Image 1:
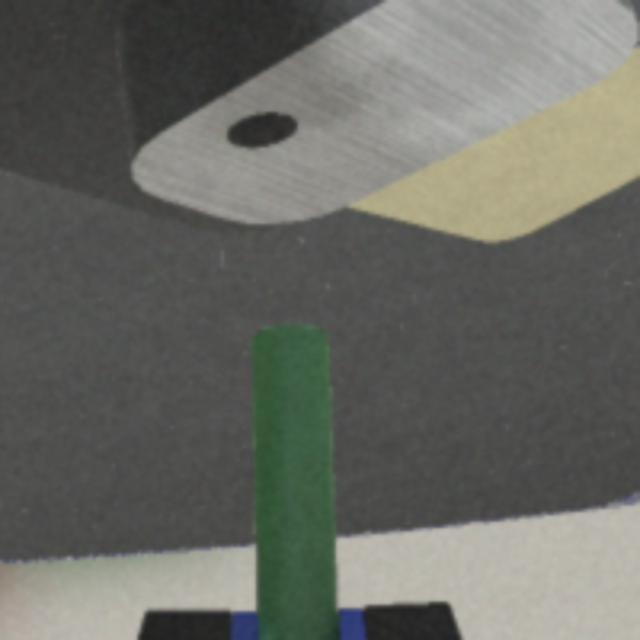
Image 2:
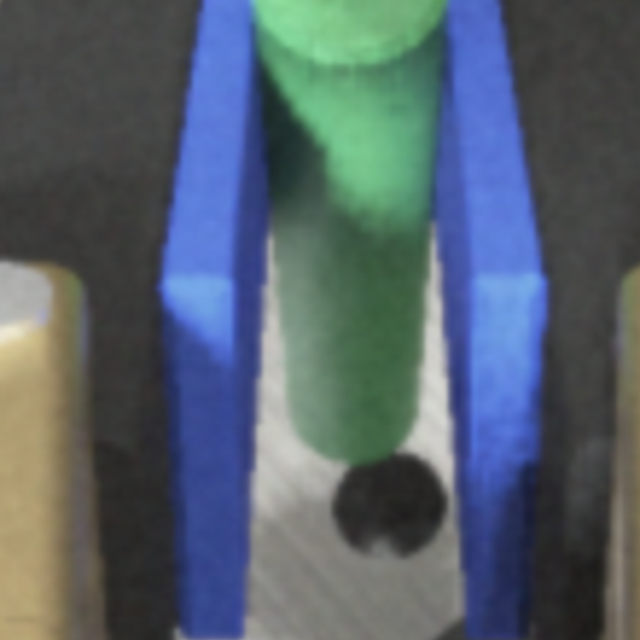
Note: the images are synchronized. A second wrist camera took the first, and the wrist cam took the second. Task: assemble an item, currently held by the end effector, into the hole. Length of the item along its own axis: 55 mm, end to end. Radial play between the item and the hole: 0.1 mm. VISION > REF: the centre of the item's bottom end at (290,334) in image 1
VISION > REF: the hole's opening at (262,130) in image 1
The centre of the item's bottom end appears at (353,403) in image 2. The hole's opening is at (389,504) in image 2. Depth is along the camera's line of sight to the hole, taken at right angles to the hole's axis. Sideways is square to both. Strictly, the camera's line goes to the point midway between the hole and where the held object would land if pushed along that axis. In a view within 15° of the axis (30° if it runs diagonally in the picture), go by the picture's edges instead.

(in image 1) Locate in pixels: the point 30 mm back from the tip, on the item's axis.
(297,604)

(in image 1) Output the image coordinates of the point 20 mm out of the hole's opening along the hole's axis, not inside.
(290,283)

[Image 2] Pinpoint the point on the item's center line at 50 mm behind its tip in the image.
(350,23)

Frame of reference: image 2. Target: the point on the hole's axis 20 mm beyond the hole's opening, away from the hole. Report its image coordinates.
(350,416)

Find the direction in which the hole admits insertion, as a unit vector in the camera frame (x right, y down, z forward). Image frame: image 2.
[0.15, 0.45, 0.88]

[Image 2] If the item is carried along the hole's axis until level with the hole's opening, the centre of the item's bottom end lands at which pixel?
(405,523)

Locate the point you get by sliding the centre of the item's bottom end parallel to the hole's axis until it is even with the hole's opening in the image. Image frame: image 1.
(252,126)

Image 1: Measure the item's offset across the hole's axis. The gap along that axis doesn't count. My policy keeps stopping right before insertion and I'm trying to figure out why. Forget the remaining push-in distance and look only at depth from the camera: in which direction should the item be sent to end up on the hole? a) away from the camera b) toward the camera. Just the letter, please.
a

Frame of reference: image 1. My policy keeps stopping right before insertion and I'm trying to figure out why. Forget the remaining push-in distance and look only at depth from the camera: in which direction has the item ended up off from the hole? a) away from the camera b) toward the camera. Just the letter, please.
b

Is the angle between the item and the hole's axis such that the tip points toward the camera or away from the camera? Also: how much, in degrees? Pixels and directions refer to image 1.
away, 1°

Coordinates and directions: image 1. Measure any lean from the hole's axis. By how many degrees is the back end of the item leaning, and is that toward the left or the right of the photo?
8°, toward the left.
